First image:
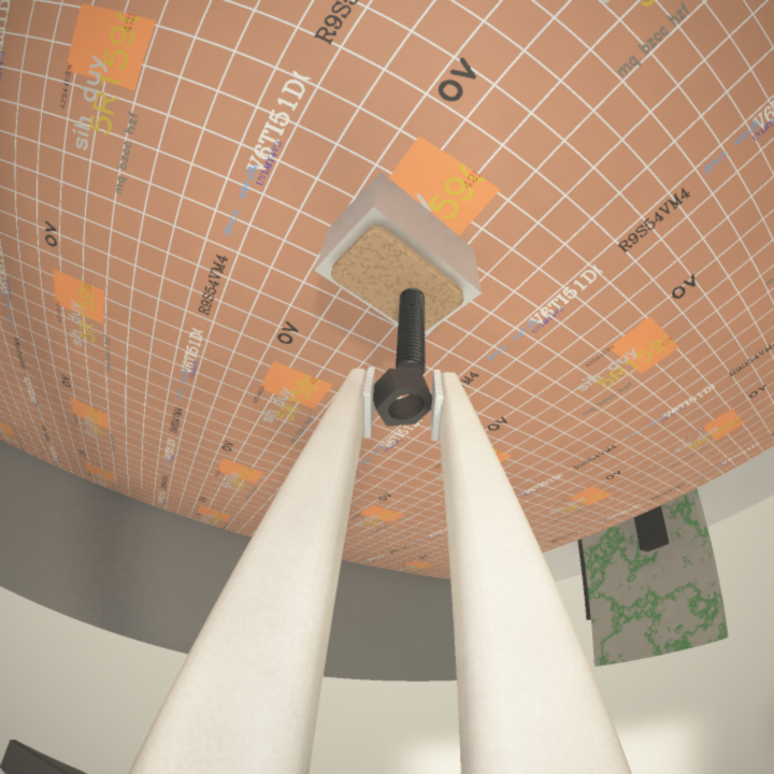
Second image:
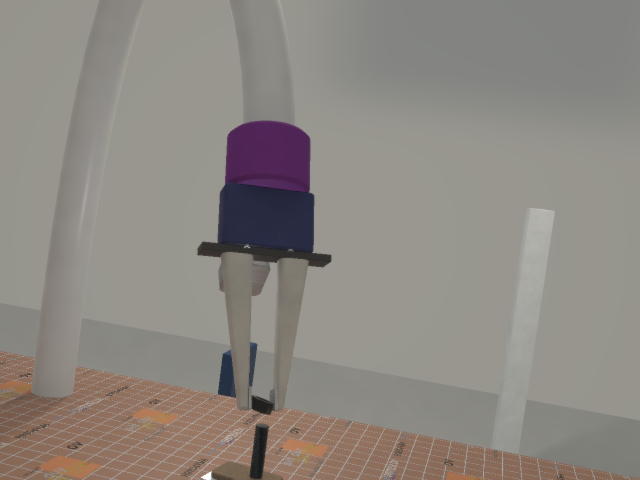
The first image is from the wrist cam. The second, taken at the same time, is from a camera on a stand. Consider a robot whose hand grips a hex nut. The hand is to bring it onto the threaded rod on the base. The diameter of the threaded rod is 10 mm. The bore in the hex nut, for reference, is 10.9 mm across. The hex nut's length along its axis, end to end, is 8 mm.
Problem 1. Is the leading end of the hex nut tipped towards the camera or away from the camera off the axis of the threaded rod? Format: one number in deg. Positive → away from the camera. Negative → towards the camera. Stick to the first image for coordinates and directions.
5

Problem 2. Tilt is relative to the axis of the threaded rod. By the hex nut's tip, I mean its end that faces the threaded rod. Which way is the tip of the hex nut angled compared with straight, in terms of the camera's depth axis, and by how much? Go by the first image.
Away from the camera, 5°

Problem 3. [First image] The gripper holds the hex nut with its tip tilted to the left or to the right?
The tip is tilted to the left.

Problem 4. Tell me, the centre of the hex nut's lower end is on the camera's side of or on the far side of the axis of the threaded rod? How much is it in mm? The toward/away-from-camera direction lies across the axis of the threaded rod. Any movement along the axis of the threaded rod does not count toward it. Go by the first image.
camera's side, 4 mm

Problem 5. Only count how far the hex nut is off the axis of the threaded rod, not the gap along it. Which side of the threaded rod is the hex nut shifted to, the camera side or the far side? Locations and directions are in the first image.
The camera side, 4 mm.
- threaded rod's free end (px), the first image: (410, 371)
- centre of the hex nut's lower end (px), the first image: (399, 386)
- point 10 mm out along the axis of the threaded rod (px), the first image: (409, 395)
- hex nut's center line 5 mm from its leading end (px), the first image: (403, 398)
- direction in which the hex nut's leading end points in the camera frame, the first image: [-0.25, -0.71, 0.66]
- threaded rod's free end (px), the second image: (262, 425)
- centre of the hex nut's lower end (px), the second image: (258, 410)
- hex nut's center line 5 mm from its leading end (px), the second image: (261, 404)
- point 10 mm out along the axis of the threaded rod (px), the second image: (264, 412)
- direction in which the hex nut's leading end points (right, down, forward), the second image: [-0.37, 0.92, -0.11]
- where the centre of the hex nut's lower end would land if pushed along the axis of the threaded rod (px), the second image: (256, 423)
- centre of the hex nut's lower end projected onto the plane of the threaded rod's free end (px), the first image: (400, 362)
